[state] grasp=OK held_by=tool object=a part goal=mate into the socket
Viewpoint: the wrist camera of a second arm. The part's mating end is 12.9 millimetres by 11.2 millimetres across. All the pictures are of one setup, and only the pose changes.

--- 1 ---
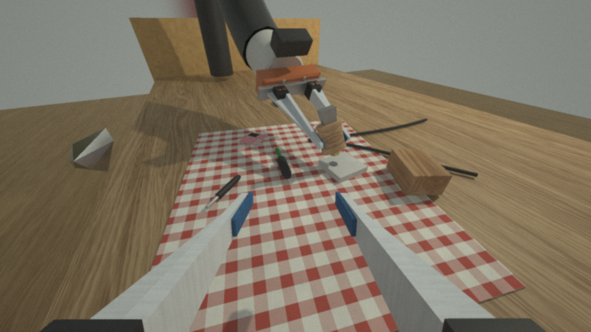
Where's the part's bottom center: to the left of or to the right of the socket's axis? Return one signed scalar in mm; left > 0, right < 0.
0
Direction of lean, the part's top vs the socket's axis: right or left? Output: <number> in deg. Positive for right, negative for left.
-15
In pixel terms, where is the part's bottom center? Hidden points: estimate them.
(334, 153)
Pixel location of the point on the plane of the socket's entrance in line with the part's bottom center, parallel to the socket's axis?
(333, 162)

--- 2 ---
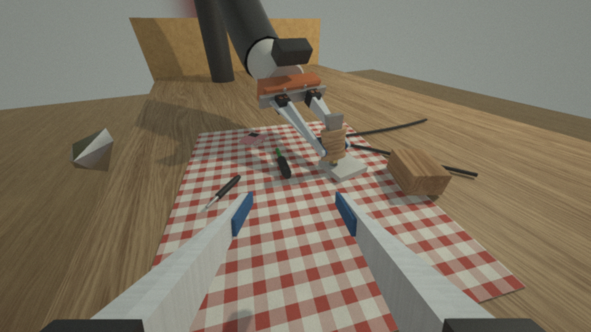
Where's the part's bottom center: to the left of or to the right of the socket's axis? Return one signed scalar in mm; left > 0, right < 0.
0
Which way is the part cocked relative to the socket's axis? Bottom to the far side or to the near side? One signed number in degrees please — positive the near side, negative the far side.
+5
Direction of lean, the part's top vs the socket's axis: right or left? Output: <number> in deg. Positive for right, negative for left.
-6
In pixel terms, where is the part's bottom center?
(333, 161)
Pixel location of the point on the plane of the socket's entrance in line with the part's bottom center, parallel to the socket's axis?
(332, 165)

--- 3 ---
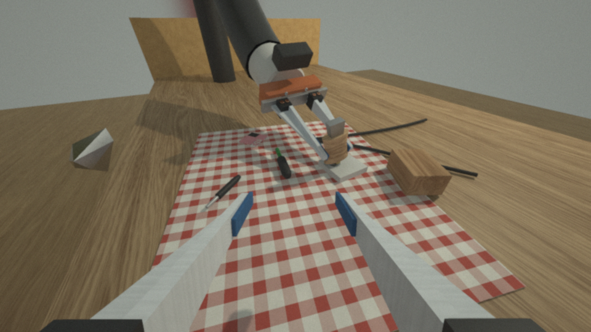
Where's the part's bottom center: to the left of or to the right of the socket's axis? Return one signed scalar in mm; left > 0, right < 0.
-3
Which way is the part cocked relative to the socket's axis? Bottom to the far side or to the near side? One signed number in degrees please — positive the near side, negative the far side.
-9
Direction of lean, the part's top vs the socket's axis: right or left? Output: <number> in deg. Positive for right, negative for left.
-7
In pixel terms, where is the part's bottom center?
(336, 161)
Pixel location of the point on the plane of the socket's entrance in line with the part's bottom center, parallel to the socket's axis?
(335, 162)

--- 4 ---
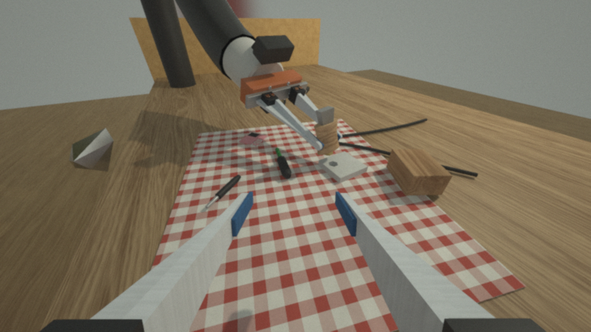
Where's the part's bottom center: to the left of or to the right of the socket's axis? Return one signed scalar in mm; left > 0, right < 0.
+8
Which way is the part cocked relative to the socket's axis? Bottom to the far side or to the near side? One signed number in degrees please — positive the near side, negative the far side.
+1
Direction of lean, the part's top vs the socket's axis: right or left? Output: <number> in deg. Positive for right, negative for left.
-10
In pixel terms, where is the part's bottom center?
(328, 153)
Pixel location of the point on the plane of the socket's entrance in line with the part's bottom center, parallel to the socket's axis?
(328, 159)

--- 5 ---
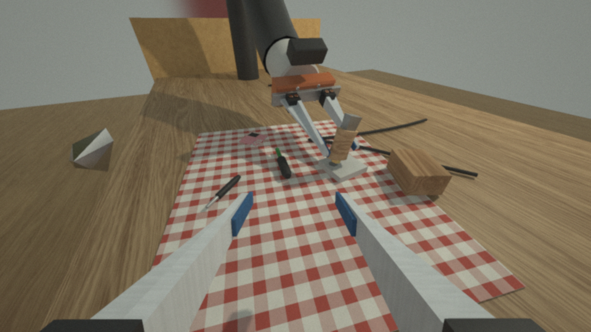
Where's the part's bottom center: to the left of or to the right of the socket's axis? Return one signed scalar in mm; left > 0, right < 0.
-2
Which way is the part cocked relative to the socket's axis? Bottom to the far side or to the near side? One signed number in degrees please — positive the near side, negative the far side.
+13
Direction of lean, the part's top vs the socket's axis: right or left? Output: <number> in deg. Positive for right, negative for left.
+13
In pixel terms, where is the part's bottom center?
(335, 161)
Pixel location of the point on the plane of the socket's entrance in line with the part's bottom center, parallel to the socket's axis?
(334, 166)

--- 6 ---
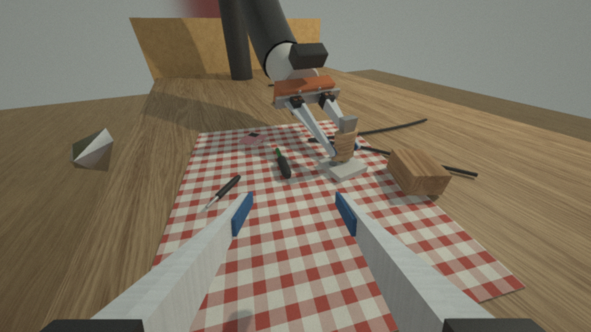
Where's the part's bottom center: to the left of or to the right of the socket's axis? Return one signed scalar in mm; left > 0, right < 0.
-11
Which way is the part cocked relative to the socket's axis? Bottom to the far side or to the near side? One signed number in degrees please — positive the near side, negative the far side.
0
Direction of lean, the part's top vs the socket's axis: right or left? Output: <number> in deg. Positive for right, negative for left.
0
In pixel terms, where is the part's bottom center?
(342, 160)
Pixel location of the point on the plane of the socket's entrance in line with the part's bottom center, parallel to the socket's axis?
(342, 160)

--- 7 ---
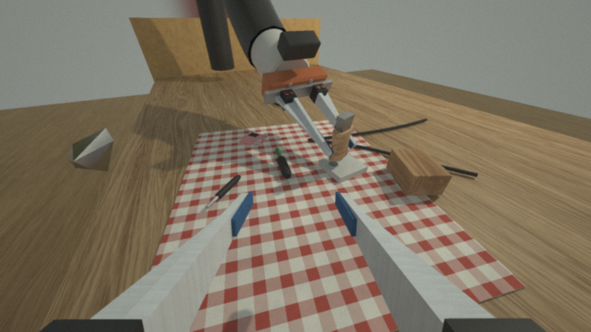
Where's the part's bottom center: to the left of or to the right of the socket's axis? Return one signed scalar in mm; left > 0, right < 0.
-5
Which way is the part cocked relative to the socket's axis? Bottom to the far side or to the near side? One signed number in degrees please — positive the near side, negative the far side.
-4
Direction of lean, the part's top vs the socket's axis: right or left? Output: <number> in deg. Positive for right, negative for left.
+2
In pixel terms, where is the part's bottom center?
(337, 158)
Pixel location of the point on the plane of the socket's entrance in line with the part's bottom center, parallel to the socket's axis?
(336, 163)

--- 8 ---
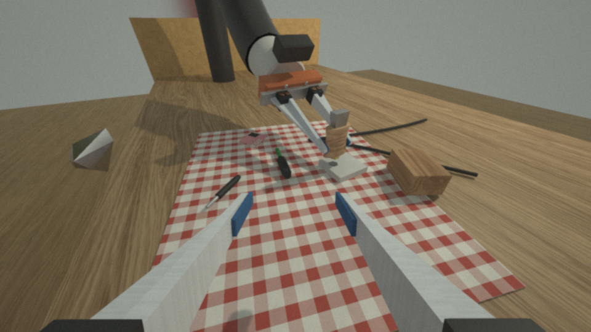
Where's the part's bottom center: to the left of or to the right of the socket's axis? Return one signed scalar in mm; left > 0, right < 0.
0
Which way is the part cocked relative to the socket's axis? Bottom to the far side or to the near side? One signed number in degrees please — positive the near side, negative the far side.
0
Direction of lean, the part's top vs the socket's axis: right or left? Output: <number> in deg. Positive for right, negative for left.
0
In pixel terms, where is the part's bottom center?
(334, 157)
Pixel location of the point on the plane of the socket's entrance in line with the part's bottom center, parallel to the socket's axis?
(333, 163)
